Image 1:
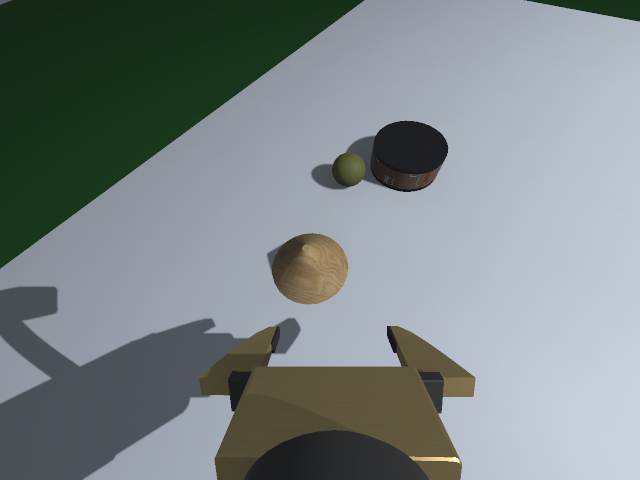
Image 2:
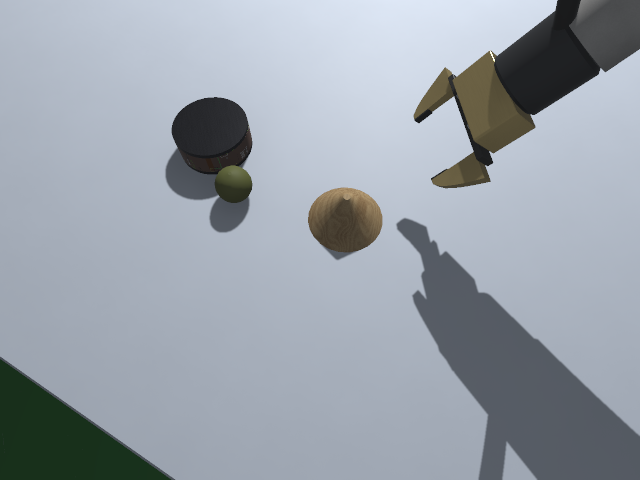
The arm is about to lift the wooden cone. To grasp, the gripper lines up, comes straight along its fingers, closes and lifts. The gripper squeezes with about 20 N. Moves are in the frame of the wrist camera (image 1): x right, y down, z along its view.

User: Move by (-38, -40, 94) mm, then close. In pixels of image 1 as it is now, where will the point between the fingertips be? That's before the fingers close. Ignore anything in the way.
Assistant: (291, 258)

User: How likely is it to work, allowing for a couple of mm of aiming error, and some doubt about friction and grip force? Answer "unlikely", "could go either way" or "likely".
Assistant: unlikely
